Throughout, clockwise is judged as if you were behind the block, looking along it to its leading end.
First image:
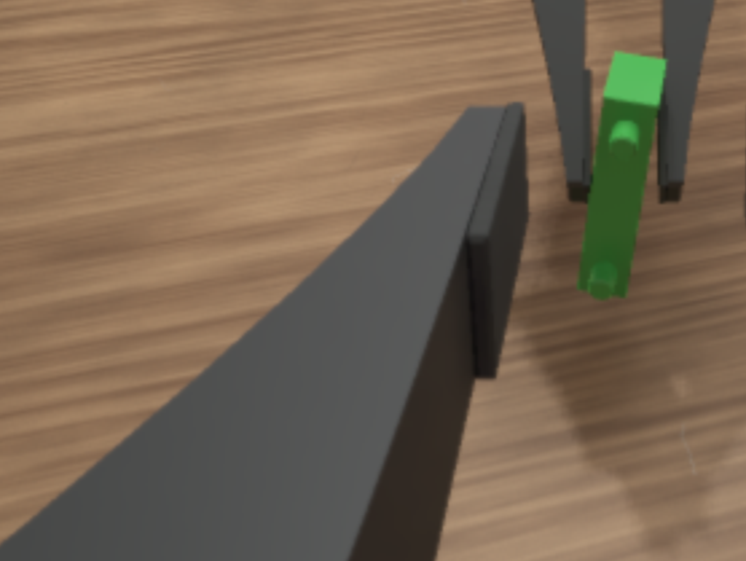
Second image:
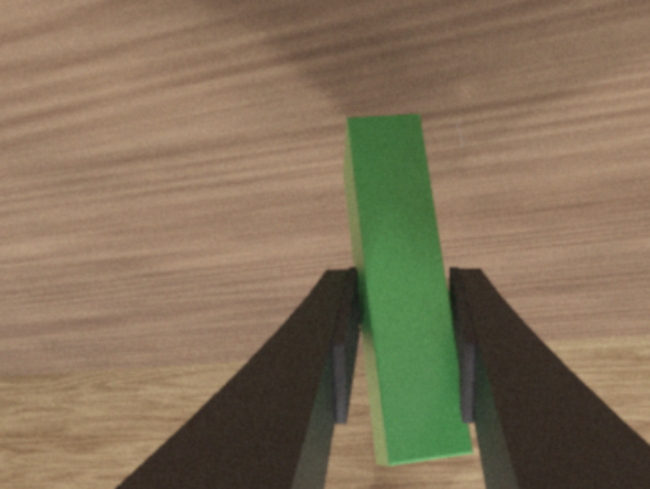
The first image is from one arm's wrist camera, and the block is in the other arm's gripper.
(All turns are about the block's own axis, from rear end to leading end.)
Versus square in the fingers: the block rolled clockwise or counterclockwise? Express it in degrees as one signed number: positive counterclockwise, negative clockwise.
7
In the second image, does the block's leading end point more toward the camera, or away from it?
Away
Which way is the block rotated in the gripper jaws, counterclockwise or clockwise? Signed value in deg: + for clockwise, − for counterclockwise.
-7
